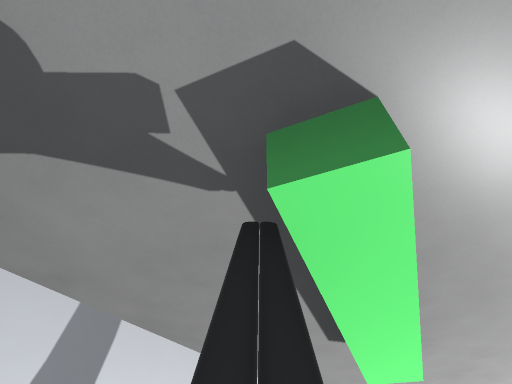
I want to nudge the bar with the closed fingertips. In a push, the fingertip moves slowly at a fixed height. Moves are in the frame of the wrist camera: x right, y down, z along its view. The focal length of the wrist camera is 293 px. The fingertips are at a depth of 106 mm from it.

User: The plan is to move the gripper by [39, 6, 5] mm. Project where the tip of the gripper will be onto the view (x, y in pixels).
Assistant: [363, 240]

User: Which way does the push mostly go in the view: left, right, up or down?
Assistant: right

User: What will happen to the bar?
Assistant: It slides, and turns clockwise by about 15° (seen from above).
